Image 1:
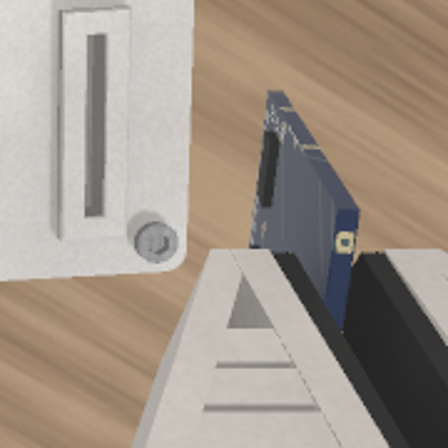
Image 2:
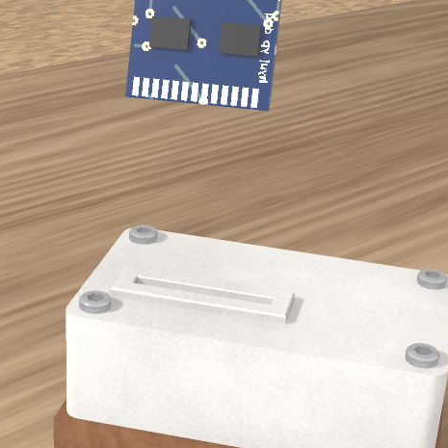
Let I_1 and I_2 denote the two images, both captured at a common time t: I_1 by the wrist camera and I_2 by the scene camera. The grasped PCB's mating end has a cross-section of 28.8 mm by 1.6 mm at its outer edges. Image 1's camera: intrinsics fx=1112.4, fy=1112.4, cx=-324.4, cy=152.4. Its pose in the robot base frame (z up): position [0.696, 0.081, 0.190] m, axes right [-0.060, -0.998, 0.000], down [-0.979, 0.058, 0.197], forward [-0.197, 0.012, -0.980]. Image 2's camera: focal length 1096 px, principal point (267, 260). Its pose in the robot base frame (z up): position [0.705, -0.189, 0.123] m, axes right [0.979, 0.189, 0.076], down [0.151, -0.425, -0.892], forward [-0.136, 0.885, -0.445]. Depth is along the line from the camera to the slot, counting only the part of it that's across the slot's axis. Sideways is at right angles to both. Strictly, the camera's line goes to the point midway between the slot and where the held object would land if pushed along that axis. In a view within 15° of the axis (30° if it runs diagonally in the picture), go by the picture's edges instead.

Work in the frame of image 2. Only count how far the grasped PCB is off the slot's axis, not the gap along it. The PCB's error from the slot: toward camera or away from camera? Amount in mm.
Toward camera, 4.2 mm.
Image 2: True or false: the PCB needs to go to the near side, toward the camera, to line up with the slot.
False
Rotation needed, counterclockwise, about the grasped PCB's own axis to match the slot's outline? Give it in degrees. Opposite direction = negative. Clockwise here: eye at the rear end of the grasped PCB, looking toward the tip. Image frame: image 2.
3
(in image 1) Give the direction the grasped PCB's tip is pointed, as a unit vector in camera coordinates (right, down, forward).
[0.37, -0.23, 0.90]
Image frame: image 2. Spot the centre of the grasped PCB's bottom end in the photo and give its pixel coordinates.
(196, 104)
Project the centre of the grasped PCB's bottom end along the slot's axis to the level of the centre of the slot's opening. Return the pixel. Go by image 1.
(125, 139)
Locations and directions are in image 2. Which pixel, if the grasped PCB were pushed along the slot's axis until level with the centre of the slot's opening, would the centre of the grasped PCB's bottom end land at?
(187, 298)
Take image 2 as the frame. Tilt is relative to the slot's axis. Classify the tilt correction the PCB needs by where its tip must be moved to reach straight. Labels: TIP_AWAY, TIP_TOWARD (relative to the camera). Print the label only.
TIP_AWAY
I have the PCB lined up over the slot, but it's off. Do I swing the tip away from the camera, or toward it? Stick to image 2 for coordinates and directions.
Away from the camera.
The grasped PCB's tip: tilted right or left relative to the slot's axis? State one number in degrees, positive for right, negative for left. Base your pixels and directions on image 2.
-3
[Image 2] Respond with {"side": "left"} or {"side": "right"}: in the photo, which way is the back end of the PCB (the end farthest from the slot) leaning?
{"side": "right"}
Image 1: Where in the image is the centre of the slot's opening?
(95, 126)
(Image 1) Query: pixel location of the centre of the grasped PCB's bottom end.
(261, 202)
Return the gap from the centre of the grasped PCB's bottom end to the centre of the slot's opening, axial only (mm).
43.1
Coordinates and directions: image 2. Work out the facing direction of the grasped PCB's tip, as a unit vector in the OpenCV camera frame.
[-0.11, 0.99, 0.08]
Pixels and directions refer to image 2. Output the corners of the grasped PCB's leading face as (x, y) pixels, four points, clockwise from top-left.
(125, 96), (267, 111), (269, 111), (127, 97)
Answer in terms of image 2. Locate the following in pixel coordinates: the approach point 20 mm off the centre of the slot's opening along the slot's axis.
(208, 205)
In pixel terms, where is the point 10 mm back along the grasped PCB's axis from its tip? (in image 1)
(269, 225)
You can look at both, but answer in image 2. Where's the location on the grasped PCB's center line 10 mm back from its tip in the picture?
(202, 52)
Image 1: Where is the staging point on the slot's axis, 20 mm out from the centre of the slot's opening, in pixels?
(146, 150)
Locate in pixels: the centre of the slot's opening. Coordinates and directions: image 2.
(203, 290)
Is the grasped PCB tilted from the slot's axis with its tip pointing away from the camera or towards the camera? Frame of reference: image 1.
Away
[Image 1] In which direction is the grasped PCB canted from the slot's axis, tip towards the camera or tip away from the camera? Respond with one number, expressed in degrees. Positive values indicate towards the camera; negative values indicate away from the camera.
-19
